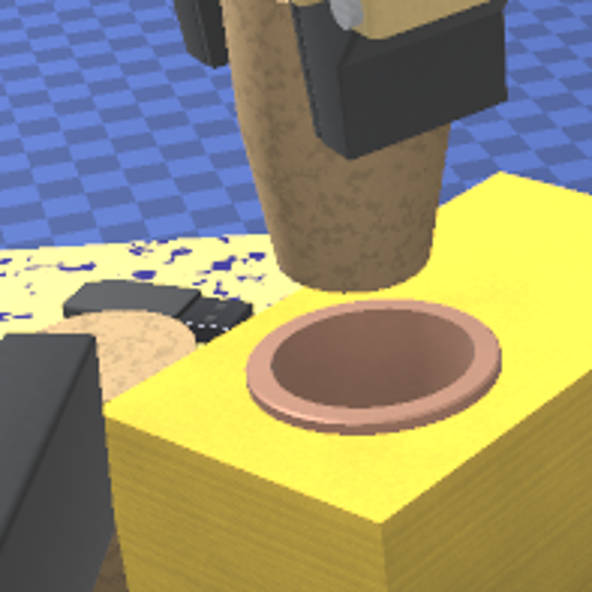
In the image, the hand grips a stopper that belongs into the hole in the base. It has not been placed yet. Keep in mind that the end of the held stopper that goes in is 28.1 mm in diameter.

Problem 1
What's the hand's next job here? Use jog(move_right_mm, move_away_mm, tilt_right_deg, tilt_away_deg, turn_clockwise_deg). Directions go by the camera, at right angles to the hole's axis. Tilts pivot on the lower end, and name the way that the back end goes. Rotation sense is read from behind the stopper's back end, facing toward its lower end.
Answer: jog(1.3, -2.0, -2, 5, 0)

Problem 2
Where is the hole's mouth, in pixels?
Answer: (373, 356)

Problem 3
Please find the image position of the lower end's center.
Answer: (353, 252)

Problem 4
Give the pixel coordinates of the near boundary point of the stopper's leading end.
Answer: (357, 293)

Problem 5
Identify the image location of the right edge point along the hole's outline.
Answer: (474, 346)

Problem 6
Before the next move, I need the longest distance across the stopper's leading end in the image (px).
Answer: 155 px

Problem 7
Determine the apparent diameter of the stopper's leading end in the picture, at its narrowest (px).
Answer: 79 px

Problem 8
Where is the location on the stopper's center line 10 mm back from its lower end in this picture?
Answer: (349, 187)

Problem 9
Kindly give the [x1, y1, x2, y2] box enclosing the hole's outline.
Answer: [271, 309, 475, 408]

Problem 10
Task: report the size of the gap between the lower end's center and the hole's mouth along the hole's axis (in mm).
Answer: 15.3 mm

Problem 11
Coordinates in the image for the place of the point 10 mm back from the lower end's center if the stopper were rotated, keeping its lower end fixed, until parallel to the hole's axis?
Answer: (346, 184)

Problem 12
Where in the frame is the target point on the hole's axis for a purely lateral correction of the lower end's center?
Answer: (363, 258)

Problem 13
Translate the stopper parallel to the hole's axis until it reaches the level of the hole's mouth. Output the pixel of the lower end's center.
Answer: (363, 350)
